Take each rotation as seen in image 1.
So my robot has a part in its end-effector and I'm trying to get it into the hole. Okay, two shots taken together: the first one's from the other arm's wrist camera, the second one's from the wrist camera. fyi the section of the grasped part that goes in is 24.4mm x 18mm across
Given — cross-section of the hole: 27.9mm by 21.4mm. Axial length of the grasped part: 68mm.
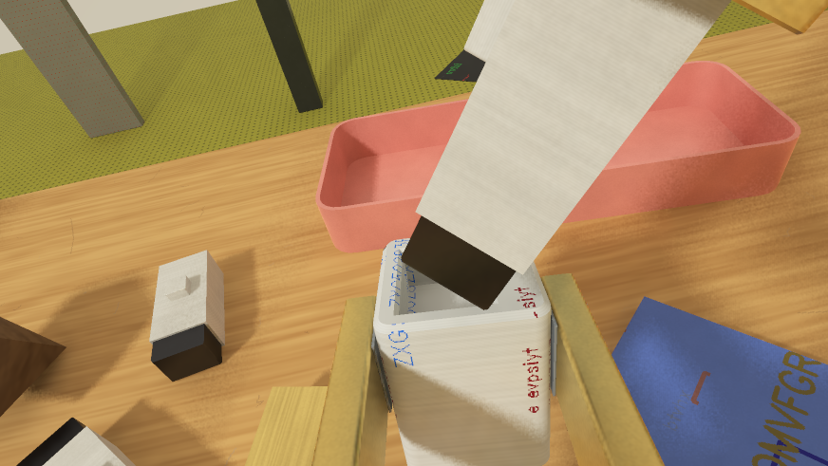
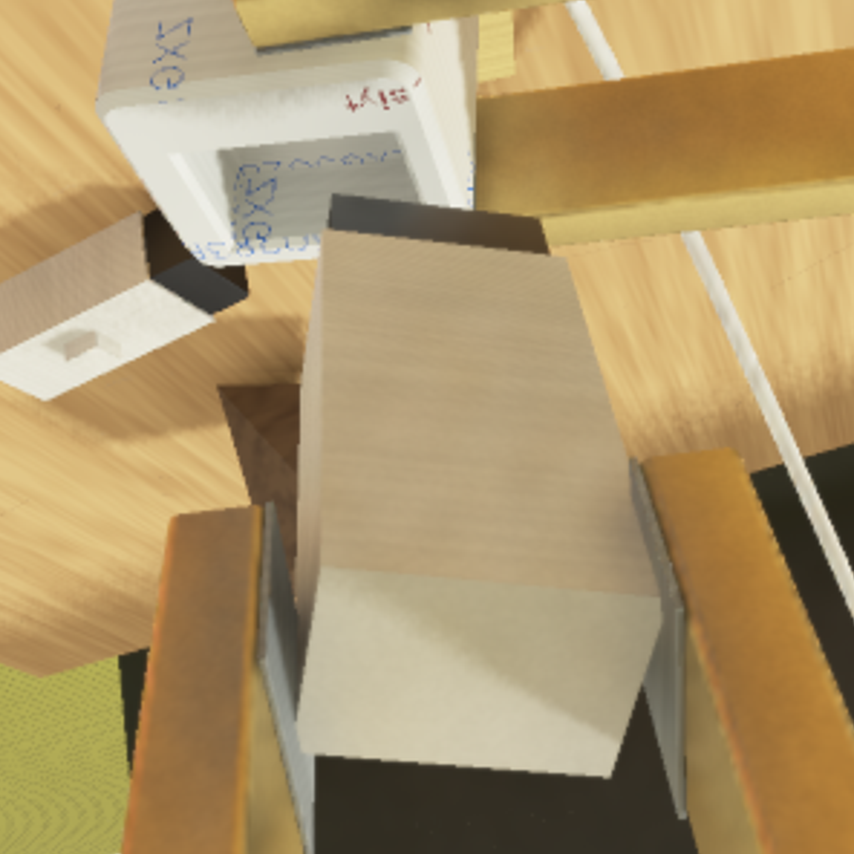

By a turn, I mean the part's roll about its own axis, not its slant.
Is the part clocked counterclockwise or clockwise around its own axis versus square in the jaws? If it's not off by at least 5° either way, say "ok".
clockwise
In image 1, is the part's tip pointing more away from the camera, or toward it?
away
